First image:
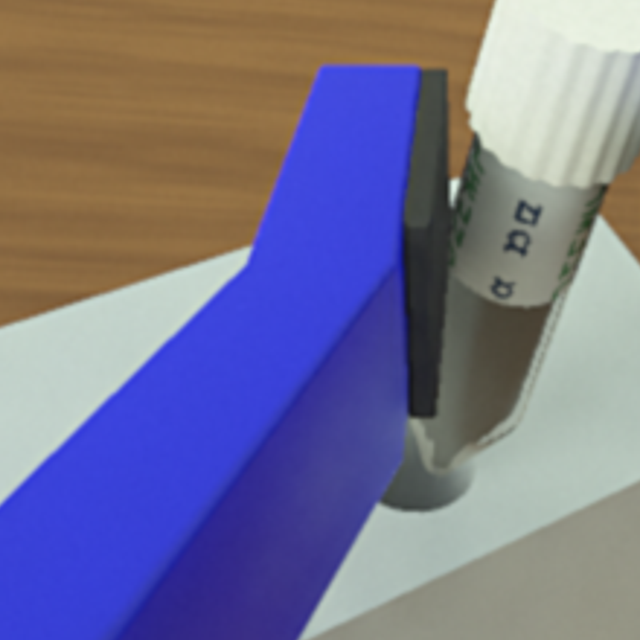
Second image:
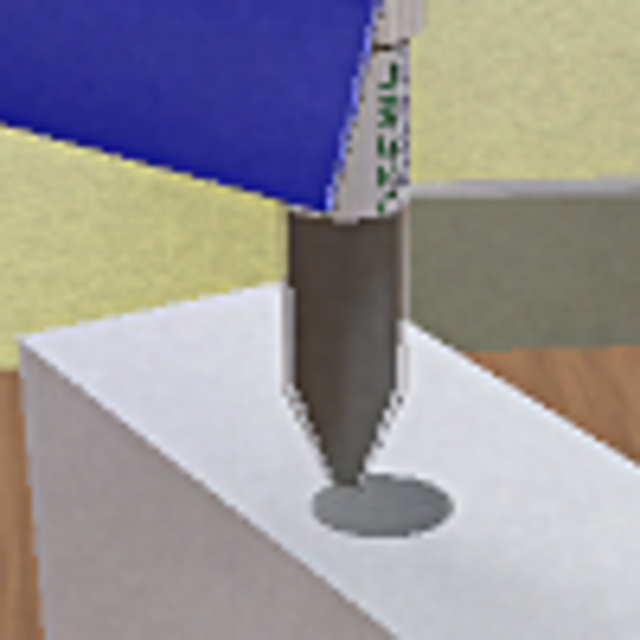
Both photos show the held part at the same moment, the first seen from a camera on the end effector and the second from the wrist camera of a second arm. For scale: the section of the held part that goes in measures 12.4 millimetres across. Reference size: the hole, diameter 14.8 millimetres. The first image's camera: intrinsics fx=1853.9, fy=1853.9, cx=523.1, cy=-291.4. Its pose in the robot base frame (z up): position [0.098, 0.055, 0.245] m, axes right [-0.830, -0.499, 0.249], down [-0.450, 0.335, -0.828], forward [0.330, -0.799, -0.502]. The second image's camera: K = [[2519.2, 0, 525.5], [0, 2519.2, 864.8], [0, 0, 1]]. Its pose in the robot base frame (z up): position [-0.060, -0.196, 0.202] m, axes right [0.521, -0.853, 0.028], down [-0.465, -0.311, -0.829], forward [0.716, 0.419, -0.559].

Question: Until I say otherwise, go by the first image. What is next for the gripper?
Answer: Shift the held part 3.4 mm left and 2.8 mm to the far side. Then guide it straight in.
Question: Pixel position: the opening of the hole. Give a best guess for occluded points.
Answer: (408, 446)
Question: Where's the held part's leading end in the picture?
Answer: (438, 461)
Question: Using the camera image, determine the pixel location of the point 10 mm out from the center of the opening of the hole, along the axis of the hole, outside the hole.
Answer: (430, 381)
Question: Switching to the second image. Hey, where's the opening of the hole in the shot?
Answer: (381, 505)
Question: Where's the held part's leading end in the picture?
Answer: (345, 489)
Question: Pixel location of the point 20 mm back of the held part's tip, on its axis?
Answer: (344, 300)
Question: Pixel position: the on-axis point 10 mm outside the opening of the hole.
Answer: (381, 415)
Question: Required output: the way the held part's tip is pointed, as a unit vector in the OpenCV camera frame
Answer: [-0.03, 0.84, 0.55]
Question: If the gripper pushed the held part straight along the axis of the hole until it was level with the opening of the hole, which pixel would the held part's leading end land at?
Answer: (346, 516)
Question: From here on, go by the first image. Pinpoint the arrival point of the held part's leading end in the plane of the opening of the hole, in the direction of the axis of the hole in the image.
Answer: (431, 480)
